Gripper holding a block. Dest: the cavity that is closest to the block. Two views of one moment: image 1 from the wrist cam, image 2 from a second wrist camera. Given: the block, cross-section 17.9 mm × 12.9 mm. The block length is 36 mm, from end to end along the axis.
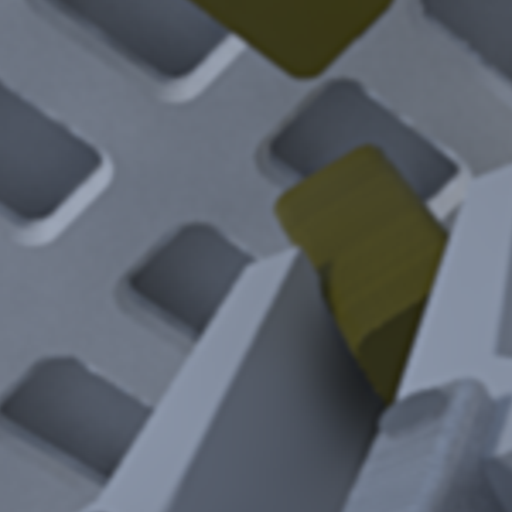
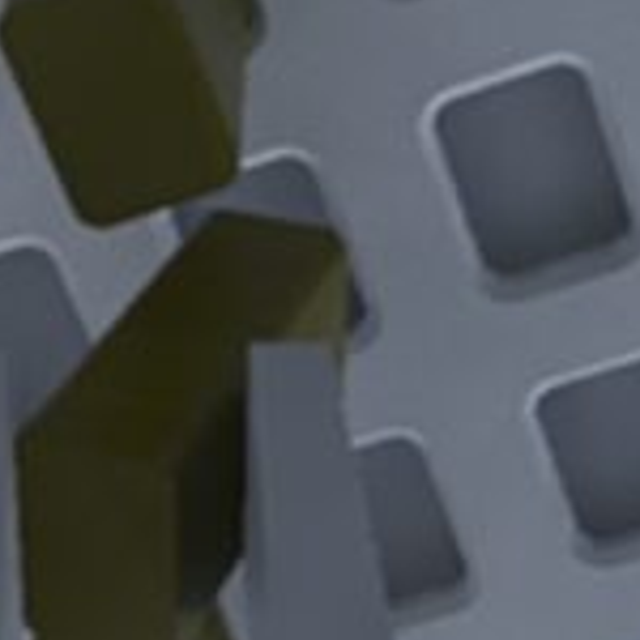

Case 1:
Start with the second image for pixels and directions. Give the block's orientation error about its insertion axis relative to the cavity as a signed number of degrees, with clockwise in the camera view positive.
21°
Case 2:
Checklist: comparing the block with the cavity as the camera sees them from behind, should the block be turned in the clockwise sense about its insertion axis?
No
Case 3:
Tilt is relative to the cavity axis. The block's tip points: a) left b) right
b
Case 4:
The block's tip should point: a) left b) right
a
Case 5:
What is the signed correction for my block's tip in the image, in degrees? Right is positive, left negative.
-20°
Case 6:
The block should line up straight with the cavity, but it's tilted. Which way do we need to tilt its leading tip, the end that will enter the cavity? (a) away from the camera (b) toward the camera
a
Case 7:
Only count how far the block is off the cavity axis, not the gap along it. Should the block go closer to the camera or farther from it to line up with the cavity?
Farther
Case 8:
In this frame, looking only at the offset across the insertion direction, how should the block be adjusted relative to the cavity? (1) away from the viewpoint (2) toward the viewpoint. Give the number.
1
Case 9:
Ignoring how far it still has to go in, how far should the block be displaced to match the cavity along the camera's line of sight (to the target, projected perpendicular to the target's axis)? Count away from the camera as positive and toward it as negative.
+1.4 mm
